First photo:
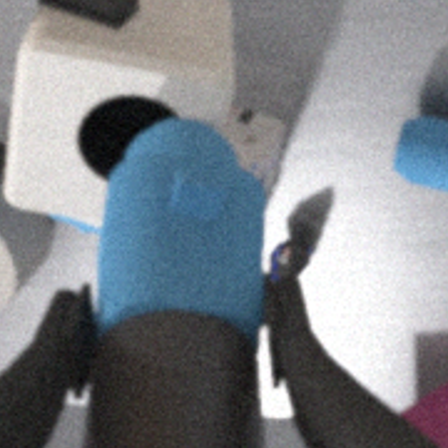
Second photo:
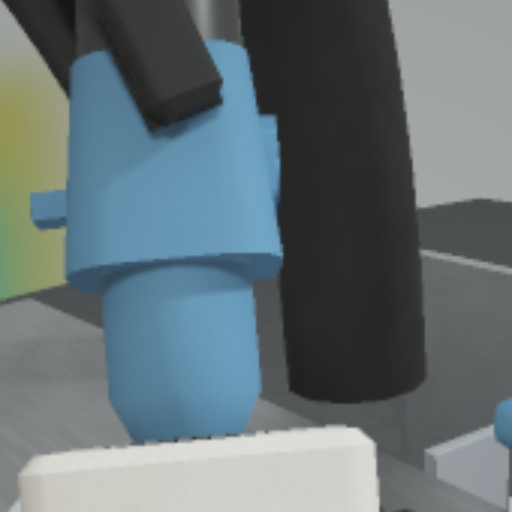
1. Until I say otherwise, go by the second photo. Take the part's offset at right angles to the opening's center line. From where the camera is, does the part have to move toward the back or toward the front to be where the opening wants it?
front
